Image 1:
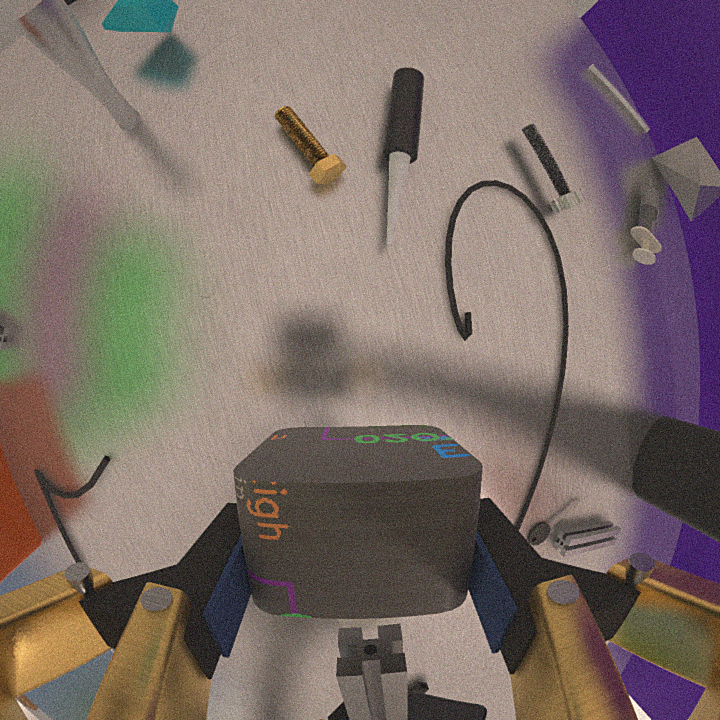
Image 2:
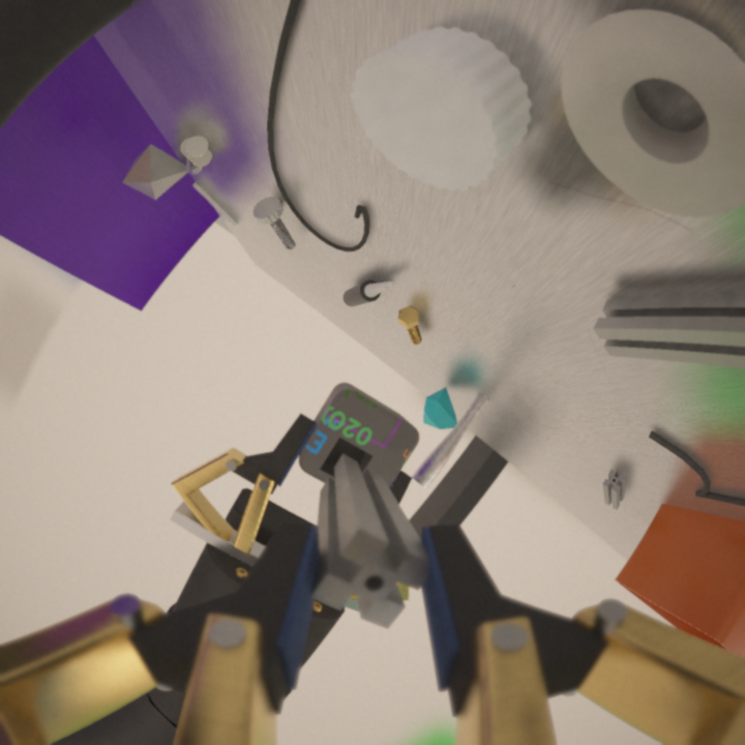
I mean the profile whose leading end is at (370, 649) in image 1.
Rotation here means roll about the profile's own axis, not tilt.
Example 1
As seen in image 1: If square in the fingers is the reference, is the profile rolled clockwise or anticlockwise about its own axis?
anticlockwise
